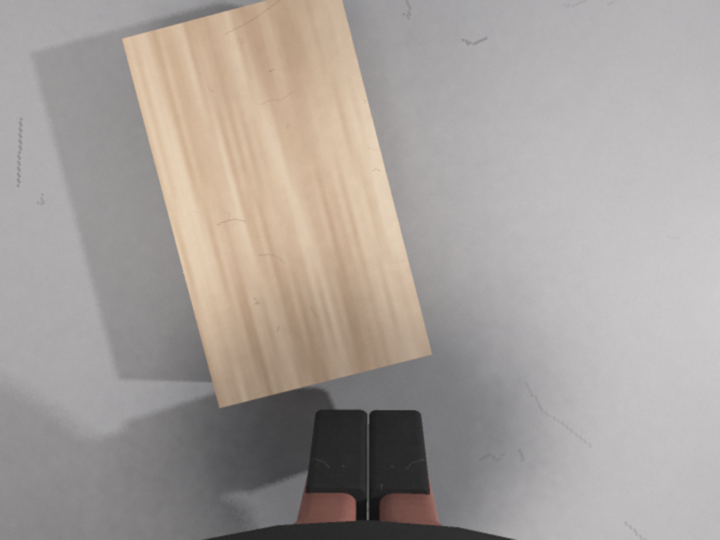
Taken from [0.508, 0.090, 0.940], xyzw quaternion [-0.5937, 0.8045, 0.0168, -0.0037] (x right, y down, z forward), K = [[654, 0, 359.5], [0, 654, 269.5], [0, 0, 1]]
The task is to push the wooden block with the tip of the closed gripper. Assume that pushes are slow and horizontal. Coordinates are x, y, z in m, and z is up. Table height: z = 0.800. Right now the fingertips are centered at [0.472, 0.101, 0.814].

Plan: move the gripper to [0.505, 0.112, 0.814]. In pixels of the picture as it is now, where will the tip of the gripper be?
[262, 297]

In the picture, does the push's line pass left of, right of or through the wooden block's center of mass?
Left of it

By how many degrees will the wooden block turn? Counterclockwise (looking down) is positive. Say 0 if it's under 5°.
-18
